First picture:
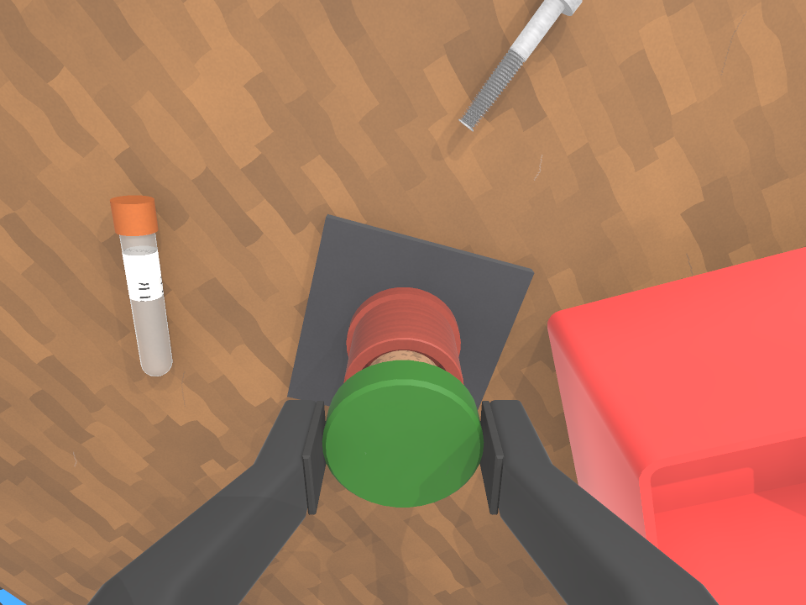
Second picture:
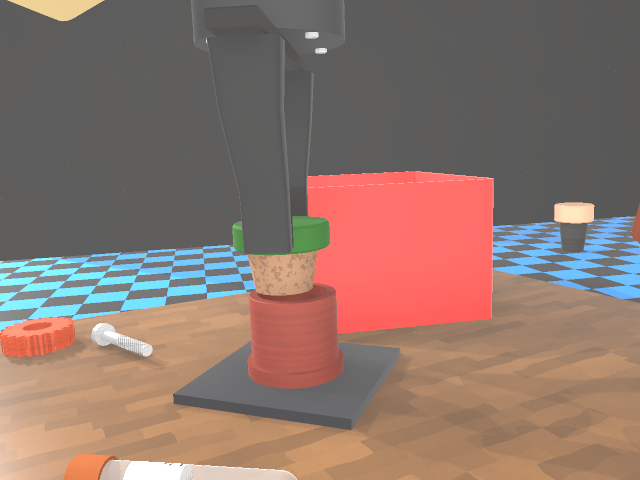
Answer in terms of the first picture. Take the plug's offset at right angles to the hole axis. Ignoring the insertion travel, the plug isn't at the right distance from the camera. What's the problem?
It's too close to the camera.
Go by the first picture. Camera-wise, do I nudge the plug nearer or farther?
farther
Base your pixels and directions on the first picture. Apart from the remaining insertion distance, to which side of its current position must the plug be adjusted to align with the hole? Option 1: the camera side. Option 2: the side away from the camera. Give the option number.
2
